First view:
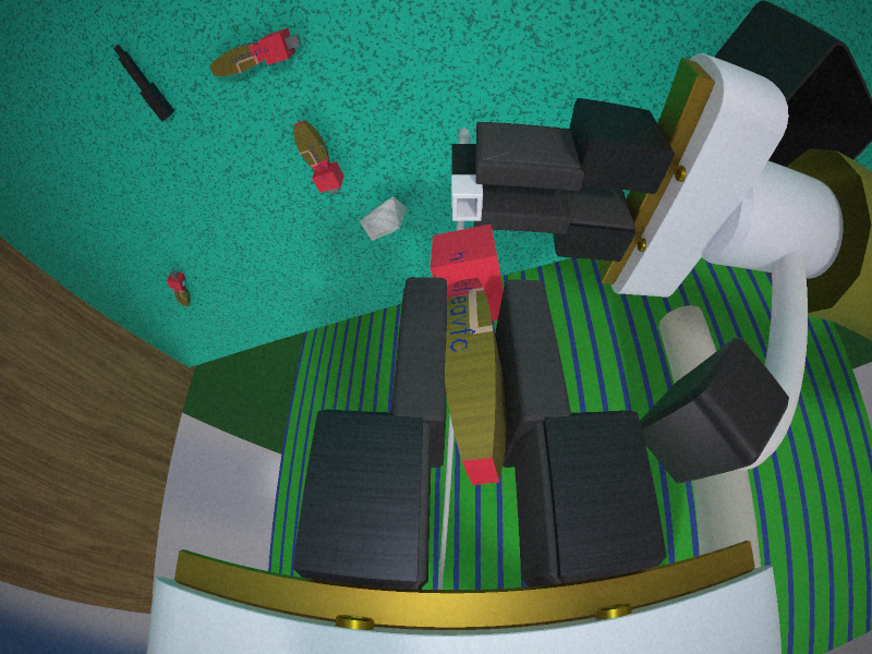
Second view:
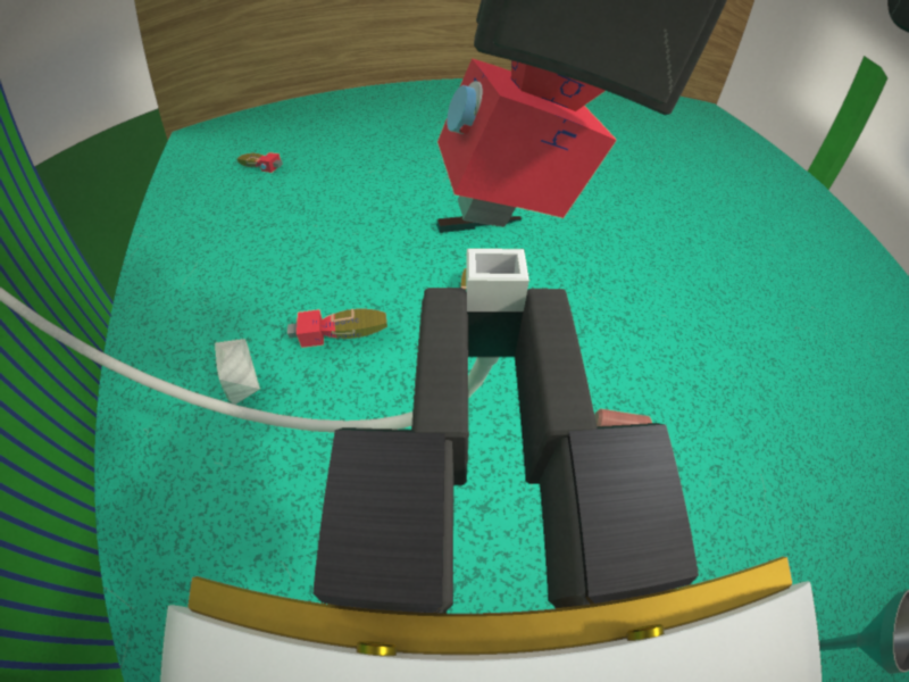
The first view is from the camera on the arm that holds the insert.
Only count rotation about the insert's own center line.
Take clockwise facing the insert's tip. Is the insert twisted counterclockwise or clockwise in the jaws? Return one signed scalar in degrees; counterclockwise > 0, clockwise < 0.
-15
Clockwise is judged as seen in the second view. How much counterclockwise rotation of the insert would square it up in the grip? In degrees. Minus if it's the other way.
-15
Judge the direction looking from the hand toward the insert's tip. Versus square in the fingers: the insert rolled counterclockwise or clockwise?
Counterclockwise
